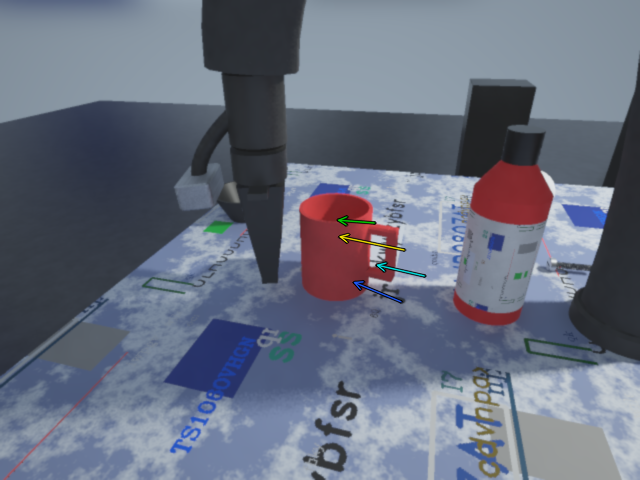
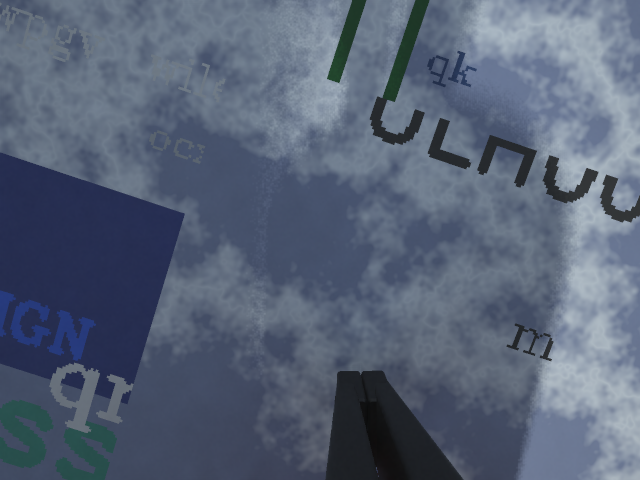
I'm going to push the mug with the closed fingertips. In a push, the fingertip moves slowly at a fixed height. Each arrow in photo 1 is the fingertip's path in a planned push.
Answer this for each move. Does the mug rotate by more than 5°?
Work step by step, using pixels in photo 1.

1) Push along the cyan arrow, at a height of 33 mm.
Center of mass: (340, 251)
Path: (424, 275) to (377, 265)
Looking along the push, its line passes 1 mm left of the center of mass.
That leaves almost no lever to turn it.
Answer: No.
